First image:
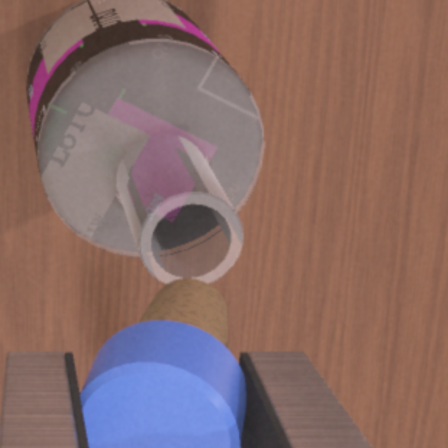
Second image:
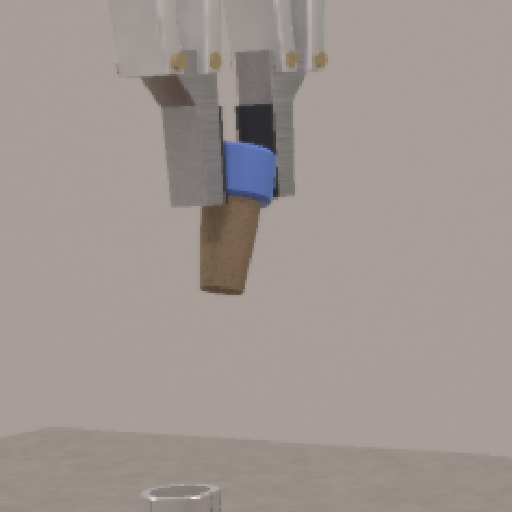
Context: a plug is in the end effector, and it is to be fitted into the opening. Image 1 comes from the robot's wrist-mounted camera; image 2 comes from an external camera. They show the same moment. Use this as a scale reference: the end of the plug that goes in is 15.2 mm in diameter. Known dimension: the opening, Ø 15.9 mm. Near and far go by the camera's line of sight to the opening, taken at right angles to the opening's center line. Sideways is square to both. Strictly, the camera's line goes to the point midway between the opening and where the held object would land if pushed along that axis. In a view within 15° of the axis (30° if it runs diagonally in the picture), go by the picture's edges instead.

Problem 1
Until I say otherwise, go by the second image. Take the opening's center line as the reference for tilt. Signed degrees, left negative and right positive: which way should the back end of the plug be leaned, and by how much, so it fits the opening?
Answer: -10°
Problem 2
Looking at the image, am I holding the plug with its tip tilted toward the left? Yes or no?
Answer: Yes
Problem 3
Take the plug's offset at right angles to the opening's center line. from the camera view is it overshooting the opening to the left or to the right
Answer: to the right
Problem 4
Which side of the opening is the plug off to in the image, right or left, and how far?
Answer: Right, 13.5 mm
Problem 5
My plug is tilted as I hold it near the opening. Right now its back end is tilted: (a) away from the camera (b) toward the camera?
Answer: a
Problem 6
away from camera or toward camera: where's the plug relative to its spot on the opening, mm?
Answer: away from camera, 2.4 mm
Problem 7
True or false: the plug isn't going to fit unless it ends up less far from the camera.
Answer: True
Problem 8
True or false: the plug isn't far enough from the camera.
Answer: False
